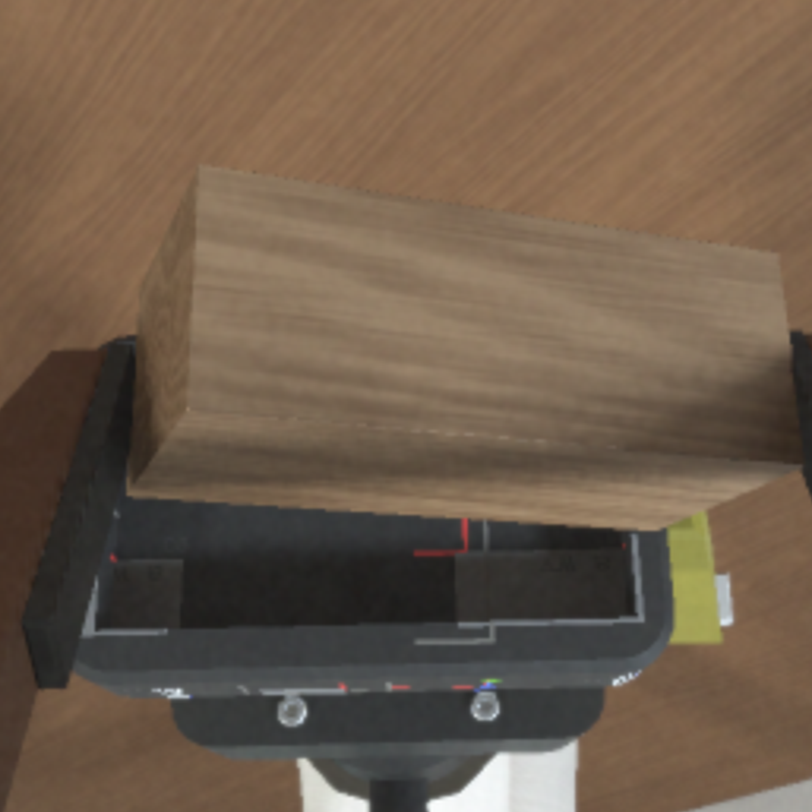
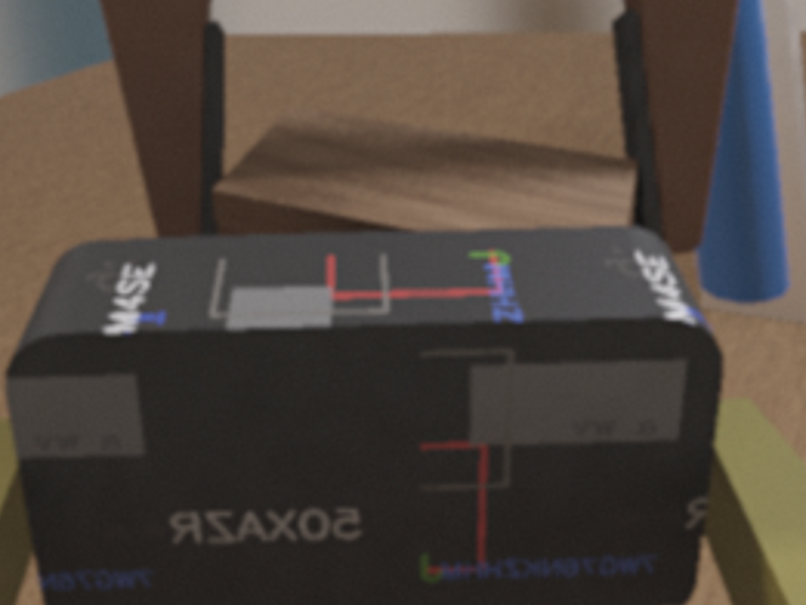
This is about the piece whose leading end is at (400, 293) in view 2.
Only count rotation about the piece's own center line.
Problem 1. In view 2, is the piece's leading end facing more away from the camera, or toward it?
Toward
